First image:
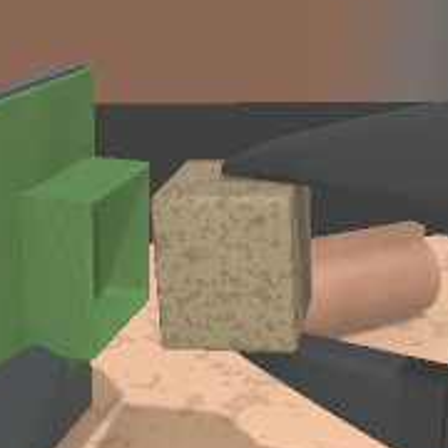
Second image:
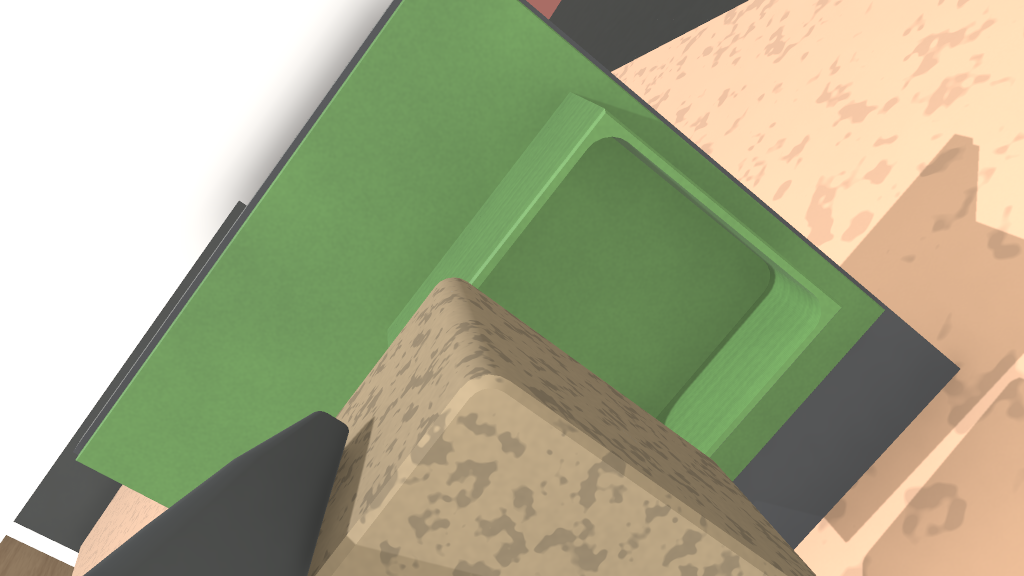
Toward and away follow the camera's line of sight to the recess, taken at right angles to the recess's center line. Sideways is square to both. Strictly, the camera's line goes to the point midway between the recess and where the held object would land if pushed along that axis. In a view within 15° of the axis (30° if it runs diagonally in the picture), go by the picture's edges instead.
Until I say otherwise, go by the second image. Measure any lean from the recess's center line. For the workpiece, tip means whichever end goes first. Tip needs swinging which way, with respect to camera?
Toward the camera.
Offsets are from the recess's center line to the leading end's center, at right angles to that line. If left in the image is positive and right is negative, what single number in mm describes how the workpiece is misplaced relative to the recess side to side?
+27 mm
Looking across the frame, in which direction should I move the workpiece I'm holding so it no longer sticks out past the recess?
To the right.
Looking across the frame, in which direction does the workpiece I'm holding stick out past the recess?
To the left.
